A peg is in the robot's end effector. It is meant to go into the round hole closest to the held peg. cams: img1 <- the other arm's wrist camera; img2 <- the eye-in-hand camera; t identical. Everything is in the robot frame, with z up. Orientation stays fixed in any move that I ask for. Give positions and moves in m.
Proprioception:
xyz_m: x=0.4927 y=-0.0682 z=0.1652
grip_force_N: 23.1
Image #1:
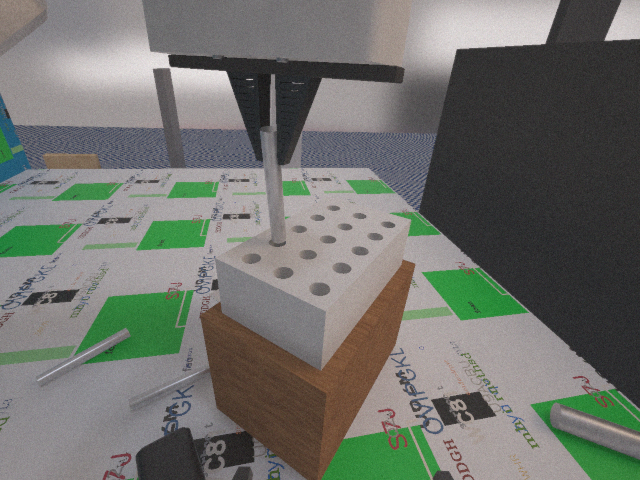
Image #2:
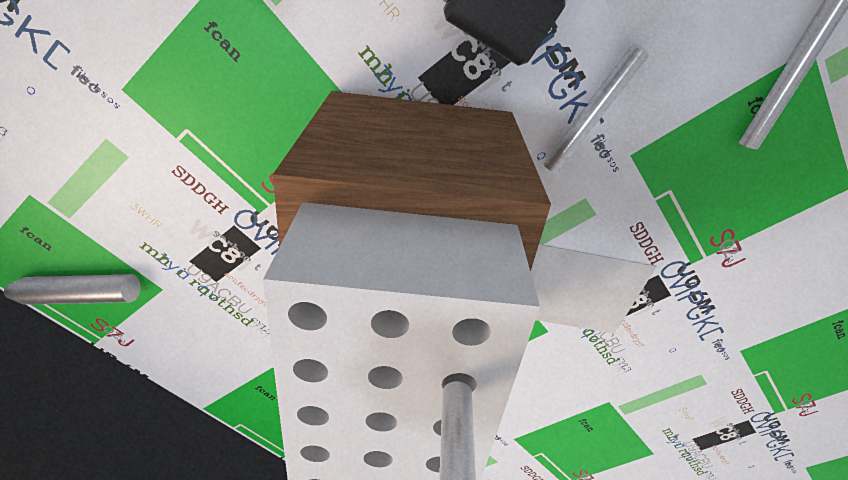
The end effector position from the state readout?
x=0.4927 y=-0.0682 z=0.1652

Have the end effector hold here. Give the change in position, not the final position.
x=0.0000 y=0.0000 z=0.0000
